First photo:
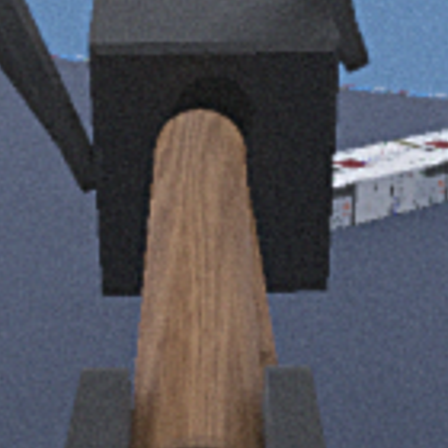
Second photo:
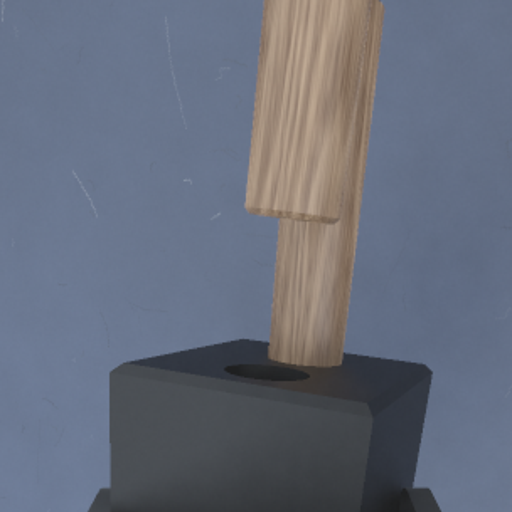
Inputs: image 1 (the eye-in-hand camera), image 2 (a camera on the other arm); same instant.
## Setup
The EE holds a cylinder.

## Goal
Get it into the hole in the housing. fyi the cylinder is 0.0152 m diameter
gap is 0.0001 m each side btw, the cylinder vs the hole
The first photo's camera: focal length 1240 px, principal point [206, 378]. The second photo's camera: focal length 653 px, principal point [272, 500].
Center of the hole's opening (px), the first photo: [213, 115]
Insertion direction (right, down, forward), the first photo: [-0.04, -0.53, 0.85]
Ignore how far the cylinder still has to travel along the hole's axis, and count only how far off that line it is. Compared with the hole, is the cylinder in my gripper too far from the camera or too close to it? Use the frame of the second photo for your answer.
It's too close to the camera.
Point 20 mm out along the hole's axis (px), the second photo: [276, 253]
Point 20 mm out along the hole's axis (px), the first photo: [218, 156]
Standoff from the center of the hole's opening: 25 mm
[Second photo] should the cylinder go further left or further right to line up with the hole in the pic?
further left
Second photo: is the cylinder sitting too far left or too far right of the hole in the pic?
too far right
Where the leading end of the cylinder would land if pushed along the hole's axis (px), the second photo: [278, 377]
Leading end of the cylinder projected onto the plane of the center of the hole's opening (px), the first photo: [195, 100]
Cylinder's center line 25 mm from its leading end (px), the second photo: [313, 32]
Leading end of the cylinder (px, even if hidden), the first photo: [200, 151]
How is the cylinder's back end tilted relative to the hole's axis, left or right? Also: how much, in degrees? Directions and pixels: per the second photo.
Right, 2°
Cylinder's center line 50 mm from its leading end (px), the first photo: [198, 287]
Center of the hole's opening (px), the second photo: [267, 372]
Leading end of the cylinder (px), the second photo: [291, 218]
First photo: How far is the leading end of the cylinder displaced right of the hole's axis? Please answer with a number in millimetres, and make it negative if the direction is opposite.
-3
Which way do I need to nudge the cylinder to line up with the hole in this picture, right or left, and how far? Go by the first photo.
Right, 3 mm
